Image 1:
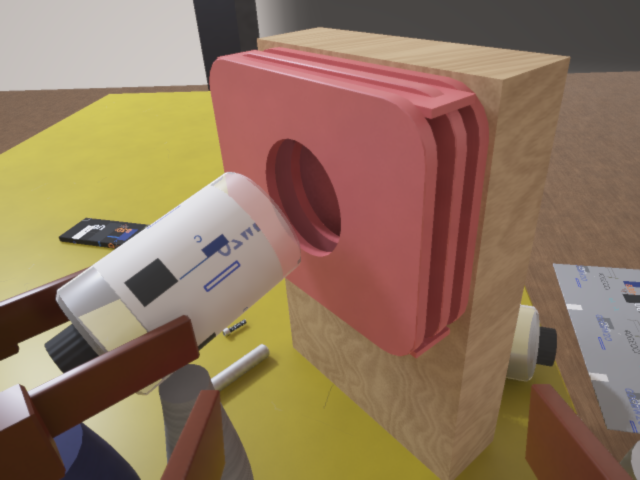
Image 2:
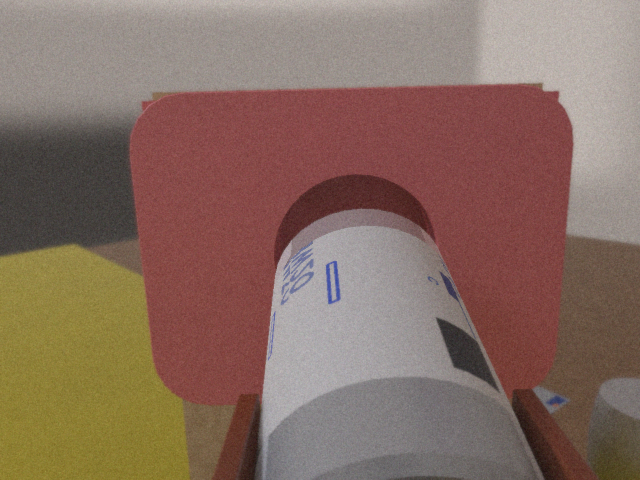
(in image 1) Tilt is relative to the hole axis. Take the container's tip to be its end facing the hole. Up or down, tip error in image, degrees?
Up 14.5°
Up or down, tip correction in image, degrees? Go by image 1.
Down 14.5°
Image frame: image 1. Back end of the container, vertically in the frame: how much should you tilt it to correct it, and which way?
14.5°, up
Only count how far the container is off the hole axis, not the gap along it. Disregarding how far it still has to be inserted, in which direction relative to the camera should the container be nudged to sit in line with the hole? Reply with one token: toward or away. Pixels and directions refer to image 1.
toward
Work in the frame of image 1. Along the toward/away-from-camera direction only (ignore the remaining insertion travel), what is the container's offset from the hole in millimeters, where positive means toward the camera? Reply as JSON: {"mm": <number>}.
{"mm": -1.1}
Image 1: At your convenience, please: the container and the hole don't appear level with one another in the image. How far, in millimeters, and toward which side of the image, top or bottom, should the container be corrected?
Toward the top, 1.8 mm
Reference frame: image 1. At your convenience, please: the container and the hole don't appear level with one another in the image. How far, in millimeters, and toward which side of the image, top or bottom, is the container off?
Toward the bottom, 1.8 mm
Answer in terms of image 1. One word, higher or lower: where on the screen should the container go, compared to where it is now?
higher
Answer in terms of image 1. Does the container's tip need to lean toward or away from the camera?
It needs to lean away from the camera.
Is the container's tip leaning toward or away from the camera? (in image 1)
It's leaning toward the camera.
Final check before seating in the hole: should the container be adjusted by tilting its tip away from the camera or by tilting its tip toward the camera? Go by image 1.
It should be adjusted by tilting its tip 6.5° away from the camera.
